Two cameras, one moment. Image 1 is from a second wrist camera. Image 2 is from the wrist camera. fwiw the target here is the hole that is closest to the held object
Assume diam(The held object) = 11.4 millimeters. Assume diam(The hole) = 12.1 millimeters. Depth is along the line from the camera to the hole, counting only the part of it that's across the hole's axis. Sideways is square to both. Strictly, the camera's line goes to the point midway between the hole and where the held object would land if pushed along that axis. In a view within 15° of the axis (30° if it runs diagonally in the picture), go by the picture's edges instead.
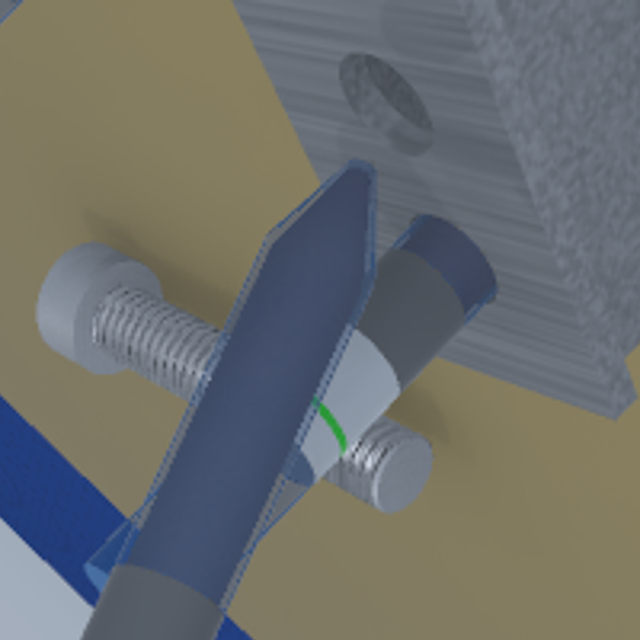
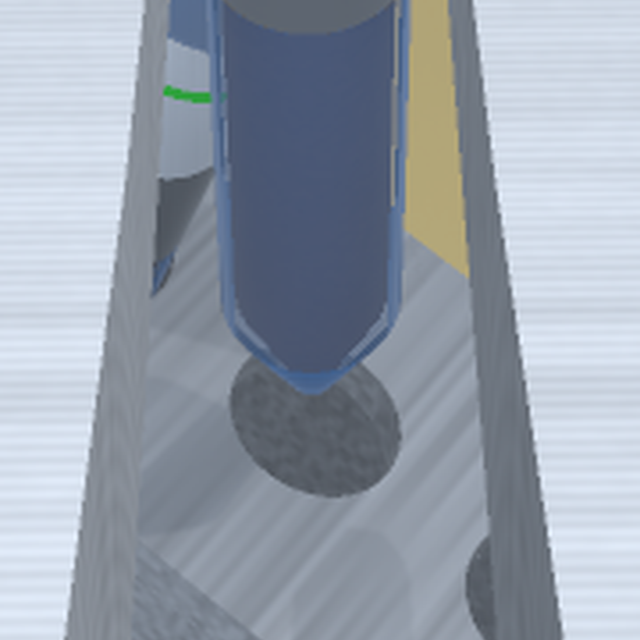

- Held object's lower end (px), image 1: (362, 168)
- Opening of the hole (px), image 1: (385, 105)
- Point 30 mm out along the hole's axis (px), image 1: (174, 323)
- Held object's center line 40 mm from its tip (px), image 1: (193, 538)
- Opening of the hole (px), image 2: (315, 417)
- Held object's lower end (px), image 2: (311, 375)
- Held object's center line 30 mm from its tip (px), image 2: (309, 113)
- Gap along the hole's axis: 7 mm
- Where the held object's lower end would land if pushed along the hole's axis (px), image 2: (280, 431)
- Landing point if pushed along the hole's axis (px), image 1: (409, 119)
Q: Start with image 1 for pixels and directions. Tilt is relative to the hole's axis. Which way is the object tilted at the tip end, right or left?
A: Left
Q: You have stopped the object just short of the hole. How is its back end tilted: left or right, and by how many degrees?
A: Right, 18°
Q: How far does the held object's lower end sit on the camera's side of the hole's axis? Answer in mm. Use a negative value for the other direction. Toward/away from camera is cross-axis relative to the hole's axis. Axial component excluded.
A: 2
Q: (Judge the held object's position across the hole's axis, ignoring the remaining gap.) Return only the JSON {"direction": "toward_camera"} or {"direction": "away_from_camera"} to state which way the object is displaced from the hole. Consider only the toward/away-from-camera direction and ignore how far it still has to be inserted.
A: {"direction": "toward_camera"}
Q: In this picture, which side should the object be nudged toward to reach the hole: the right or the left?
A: It should be nudged toward the left.
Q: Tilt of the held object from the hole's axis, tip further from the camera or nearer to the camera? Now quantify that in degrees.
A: Further, 5°
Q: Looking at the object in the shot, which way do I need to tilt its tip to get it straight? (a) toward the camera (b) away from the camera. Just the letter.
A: a
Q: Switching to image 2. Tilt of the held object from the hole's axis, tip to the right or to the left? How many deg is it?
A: Right, 14°
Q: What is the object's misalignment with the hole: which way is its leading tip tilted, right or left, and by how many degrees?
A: Right, 14 degrees
